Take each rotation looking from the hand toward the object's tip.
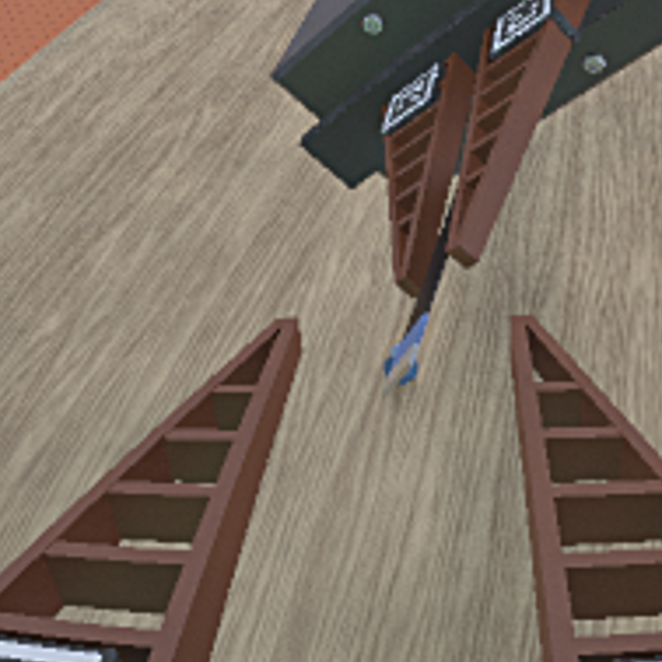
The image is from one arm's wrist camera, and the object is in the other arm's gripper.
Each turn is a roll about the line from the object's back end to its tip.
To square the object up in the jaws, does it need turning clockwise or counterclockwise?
counterclockwise
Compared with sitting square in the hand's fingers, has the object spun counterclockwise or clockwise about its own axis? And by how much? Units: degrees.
clockwise, 20°
